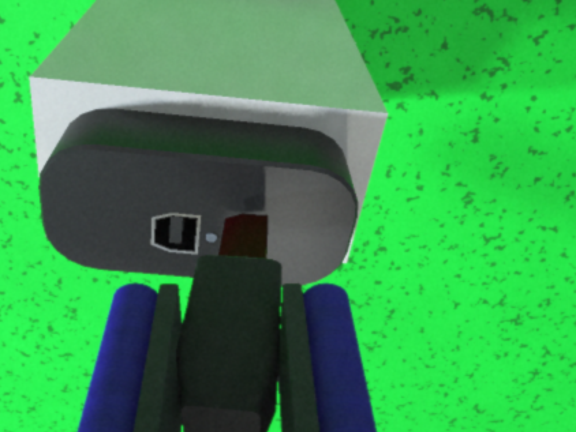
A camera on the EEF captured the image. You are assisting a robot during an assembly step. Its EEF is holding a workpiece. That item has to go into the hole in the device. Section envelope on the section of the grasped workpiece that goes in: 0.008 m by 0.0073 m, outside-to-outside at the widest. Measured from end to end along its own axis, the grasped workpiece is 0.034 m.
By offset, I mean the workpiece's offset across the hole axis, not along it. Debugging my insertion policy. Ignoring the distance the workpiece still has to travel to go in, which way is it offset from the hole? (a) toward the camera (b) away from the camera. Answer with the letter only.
a
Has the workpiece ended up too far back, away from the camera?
No
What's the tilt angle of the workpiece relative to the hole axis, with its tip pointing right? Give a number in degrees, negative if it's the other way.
5
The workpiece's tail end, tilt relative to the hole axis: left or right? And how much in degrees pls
5° left
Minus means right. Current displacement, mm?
-13 mm
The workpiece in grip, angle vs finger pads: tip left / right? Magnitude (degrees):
5° right
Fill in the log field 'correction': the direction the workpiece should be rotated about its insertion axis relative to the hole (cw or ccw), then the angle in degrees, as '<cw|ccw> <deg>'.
cw 6
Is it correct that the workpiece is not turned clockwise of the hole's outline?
Yes
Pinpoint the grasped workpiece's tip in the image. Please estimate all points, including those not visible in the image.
[246, 231]
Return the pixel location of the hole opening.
[175, 233]
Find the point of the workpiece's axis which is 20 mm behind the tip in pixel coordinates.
[233, 330]
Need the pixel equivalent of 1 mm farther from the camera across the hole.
4.1
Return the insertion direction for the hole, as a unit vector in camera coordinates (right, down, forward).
[0.01, -0.47, 0.88]
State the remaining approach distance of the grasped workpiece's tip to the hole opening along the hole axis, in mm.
4 mm
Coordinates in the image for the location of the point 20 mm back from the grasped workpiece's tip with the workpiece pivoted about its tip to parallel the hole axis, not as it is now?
[245, 332]
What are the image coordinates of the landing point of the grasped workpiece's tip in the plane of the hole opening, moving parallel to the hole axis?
[246, 213]
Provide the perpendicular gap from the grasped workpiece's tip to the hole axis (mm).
14
